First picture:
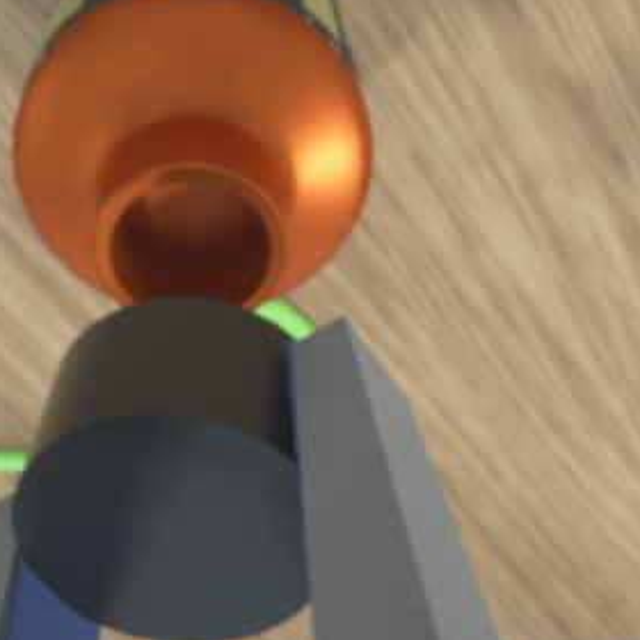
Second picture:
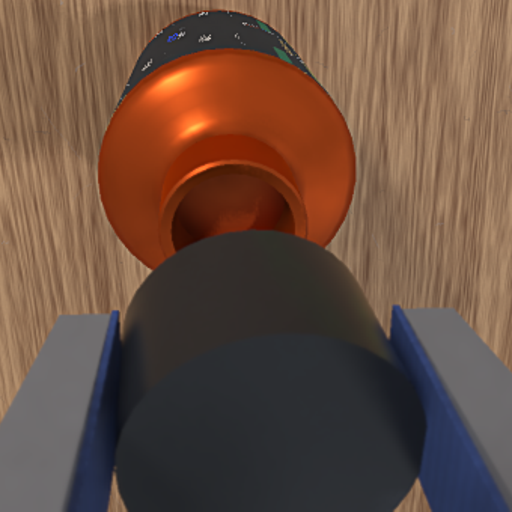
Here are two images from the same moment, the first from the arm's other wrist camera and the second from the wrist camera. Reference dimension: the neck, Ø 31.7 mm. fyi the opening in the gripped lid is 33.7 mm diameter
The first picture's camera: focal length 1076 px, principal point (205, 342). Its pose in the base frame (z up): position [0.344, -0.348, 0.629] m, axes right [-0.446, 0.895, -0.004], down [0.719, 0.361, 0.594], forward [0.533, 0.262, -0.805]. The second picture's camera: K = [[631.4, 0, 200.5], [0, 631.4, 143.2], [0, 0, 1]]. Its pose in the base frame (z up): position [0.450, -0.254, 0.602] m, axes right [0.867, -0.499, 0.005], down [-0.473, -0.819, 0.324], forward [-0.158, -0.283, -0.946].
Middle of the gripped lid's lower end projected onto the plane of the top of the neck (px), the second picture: (232, 224)
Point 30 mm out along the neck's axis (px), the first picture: (186, 369)
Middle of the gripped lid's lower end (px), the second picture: (245, 336)
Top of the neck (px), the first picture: (190, 253)
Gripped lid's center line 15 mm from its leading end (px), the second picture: (263, 413)
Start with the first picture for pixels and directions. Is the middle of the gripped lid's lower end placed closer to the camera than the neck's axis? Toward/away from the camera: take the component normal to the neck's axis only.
No
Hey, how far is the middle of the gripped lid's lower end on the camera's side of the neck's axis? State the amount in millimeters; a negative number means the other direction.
-1.2
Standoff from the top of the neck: 38.1 mm
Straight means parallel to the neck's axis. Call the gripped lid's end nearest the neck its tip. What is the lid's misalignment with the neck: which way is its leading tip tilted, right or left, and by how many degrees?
Right, 6 degrees
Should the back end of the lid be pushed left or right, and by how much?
Right, 6°
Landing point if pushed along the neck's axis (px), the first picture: (196, 260)
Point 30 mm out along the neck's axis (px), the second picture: (242, 314)
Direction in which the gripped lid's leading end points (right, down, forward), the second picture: [-0.08, -0.38, 0.92]
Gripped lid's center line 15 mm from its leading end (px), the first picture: (179, 494)
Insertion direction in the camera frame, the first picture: [0.00, -0.59, 0.80]
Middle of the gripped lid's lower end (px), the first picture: (193, 414)
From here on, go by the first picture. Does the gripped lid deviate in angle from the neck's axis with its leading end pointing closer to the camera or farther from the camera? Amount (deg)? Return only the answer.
0°
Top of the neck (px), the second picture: (233, 231)
